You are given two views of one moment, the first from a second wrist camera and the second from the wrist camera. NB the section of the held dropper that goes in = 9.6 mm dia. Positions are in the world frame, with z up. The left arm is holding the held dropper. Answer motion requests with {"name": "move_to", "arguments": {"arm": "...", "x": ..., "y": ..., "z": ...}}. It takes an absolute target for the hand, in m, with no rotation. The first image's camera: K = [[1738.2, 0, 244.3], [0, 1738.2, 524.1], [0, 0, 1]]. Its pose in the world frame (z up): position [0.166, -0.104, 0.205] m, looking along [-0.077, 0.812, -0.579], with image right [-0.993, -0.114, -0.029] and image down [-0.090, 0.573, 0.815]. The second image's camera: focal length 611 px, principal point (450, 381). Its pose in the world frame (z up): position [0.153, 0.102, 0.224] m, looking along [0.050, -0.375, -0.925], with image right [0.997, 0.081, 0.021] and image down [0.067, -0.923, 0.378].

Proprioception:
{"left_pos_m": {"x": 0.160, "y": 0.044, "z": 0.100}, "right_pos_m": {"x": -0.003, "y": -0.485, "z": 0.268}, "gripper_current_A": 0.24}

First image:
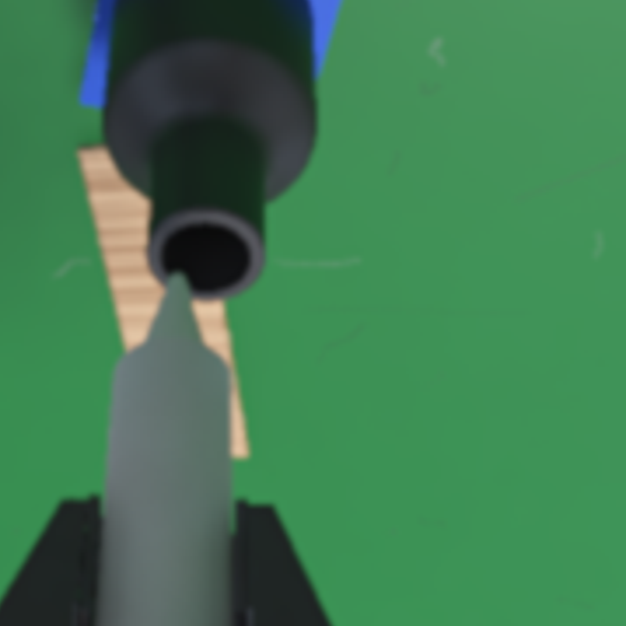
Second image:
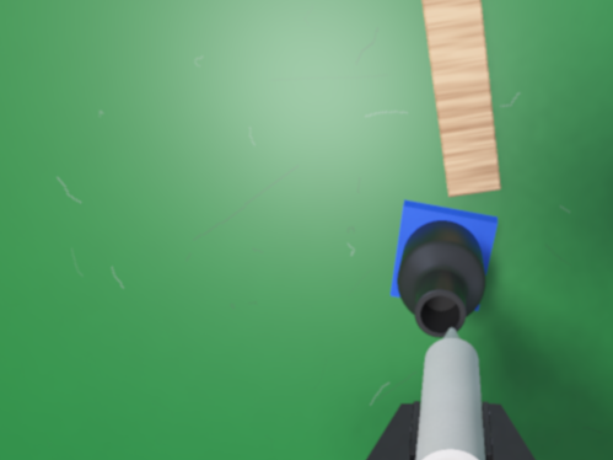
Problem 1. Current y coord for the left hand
0.044 m

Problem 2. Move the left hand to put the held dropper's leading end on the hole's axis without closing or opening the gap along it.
{"name": "move_to", "arguments": {"arm": "left", "x": 0.156, "y": 0.046, "z": 0.100}}

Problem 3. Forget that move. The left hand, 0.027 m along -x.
{"name": "move_to", "arguments": {"arm": "left", "x": 0.133, "y": 0.044, "z": 0.100}}
